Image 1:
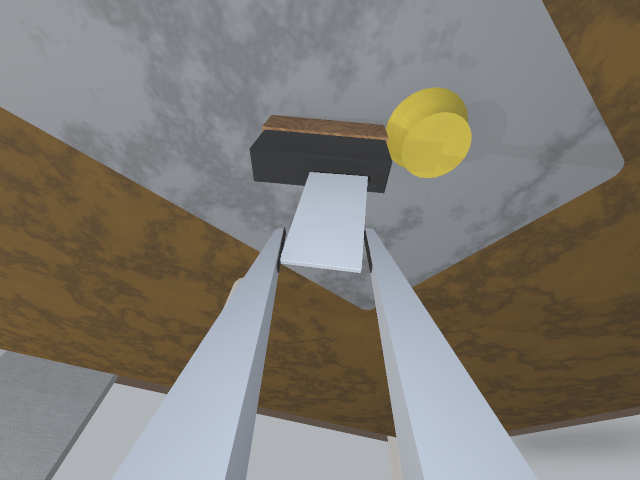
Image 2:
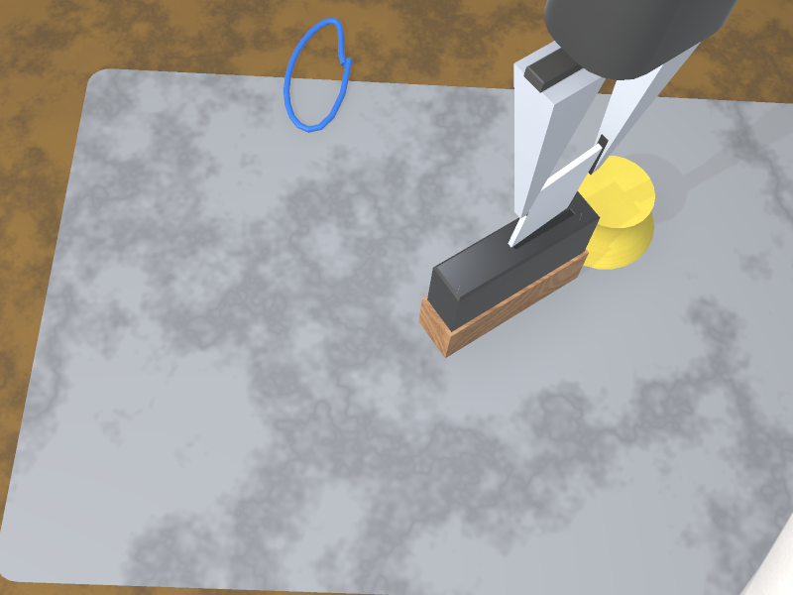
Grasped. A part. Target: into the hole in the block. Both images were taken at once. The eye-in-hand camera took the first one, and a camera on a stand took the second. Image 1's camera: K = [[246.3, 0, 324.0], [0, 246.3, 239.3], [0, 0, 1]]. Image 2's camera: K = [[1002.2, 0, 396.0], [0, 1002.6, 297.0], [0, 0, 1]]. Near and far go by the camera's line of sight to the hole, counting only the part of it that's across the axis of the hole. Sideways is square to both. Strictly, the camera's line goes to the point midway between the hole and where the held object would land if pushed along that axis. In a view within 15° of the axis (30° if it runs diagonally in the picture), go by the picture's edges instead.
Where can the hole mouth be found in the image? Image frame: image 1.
(342, 176)
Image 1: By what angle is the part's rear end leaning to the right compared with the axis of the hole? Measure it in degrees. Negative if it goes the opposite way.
-5
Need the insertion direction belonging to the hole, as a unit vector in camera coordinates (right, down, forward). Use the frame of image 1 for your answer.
[0.07, -0.66, 0.75]
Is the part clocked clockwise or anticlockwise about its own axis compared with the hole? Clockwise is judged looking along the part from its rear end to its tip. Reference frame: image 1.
Anticlockwise
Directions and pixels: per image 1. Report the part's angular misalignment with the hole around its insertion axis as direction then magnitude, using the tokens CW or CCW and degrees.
CCW 4
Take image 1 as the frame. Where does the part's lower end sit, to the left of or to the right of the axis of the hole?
Left
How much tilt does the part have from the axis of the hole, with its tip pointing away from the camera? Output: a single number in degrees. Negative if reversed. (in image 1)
-7
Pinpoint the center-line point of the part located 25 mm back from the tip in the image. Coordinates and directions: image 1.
(333, 199)
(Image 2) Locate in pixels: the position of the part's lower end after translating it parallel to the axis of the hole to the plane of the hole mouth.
(536, 228)
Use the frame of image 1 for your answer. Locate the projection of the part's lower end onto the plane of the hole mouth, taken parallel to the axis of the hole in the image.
(338, 173)
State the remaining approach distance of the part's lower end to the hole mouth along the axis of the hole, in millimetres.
3 mm
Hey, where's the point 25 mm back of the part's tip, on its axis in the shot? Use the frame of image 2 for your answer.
(547, 208)
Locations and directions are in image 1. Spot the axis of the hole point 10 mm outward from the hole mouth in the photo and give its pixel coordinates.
(342, 183)
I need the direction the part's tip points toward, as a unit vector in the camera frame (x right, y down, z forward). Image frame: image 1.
[0.15, -0.74, 0.66]
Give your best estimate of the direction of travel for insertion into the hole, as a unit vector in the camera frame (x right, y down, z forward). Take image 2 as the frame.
[-0.05, 0.43, 0.90]
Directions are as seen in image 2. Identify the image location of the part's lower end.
(537, 225)
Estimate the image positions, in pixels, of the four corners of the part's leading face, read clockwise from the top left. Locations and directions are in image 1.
(309, 171), (367, 176), (367, 180), (310, 175)
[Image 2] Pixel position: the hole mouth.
(543, 228)
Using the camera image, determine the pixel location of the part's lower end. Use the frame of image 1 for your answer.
(338, 175)
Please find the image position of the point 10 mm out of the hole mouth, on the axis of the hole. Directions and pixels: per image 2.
(546, 219)
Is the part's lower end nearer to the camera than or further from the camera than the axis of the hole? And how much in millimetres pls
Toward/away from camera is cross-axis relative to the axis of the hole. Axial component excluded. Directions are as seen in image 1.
Nearer, 2 mm
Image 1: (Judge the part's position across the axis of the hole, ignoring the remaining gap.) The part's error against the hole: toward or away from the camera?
Toward
